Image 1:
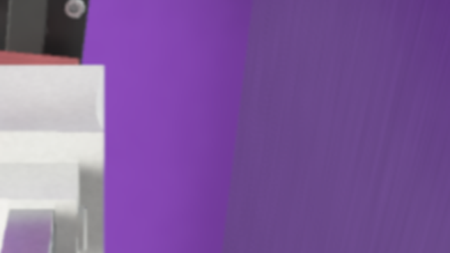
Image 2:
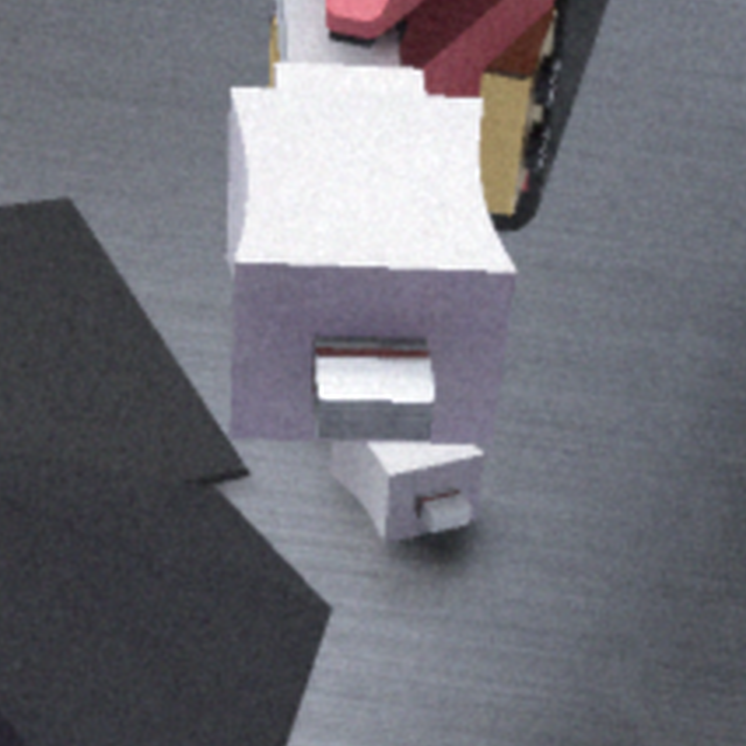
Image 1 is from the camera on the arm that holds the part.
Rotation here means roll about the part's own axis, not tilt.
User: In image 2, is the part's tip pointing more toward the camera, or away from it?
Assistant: toward
